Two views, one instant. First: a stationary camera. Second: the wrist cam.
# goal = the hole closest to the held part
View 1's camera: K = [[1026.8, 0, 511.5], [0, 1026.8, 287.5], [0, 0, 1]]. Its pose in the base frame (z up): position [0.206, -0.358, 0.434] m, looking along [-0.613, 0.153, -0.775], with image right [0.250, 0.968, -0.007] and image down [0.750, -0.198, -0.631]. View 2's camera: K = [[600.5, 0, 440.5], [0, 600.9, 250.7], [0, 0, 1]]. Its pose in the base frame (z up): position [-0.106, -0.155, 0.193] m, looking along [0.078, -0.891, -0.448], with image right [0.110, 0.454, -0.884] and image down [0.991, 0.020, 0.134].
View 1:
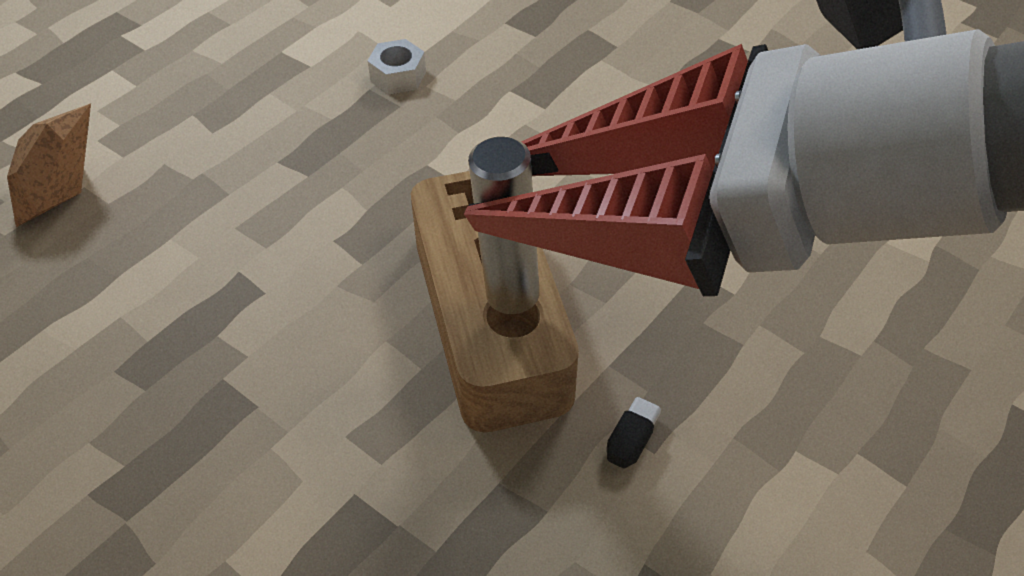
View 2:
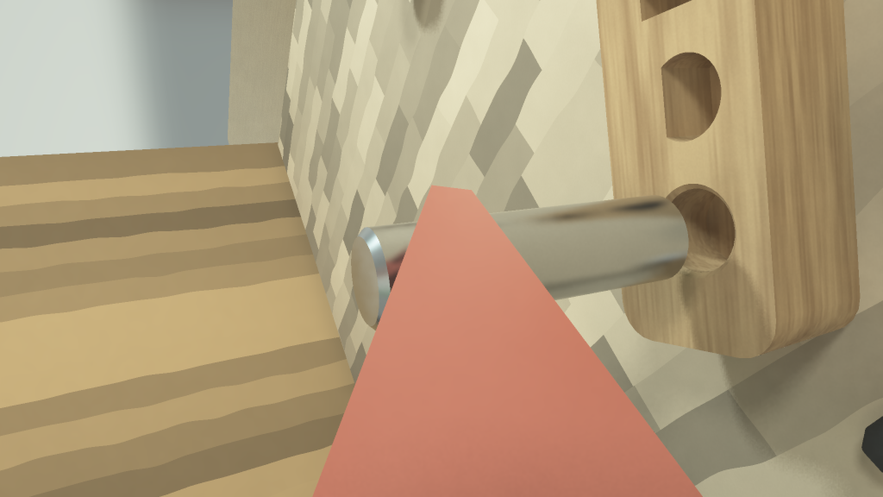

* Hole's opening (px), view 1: (513, 313)
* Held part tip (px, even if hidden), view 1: (513, 295)
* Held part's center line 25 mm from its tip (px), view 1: (509, 261)
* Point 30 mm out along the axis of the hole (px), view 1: (512, 274)
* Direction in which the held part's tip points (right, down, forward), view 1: [0.06, 0.63, 0.78]
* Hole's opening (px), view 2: (693, 231)
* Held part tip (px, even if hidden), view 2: (660, 237)
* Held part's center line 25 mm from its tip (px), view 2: (592, 247)
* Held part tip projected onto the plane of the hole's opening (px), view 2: (693, 231)
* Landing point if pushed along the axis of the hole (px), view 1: (513, 313)
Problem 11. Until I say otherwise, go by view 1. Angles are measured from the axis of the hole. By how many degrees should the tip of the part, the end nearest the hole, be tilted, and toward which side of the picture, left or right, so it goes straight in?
3° to the left
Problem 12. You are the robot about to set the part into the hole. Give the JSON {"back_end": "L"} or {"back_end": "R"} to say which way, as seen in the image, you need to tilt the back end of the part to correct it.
{"back_end": "R"}
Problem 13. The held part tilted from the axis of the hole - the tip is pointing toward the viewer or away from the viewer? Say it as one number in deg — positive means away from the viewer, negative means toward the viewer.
0
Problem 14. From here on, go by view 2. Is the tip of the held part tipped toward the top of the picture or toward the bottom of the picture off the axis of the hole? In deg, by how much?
1° down
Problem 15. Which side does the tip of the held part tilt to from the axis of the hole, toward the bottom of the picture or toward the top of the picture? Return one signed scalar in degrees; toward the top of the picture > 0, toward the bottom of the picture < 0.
-1
